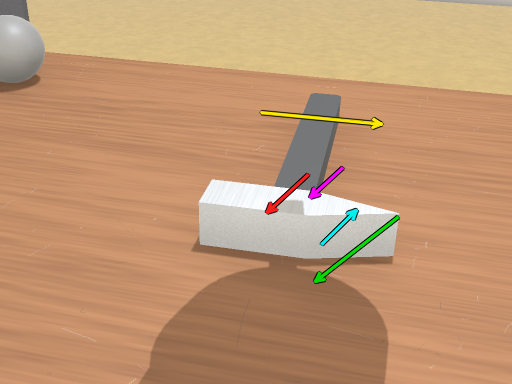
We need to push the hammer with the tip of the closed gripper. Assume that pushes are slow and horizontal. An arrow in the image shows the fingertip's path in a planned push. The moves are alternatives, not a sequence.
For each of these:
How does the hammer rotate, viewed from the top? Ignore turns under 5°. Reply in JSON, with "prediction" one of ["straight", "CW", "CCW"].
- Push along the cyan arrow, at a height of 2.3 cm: {"prediction": "CCW"}
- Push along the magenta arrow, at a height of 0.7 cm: {"prediction": "CCW"}
